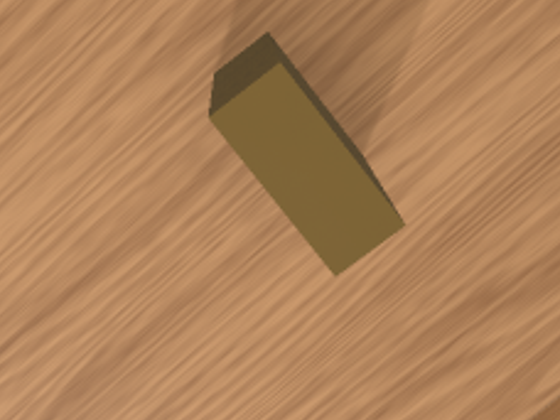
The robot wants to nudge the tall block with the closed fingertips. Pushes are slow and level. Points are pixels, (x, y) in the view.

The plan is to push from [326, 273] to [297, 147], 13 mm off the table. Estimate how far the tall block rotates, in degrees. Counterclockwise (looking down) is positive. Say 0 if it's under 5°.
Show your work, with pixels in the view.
In the view, it goes mostly up.
The center of mass is at [297, 139]. Projected to the push's height, it's at [291, 120].
The push's line passes through the center of mass.
Pushing up, through the center of mass, slides it with almost no turn.
Answer: 0
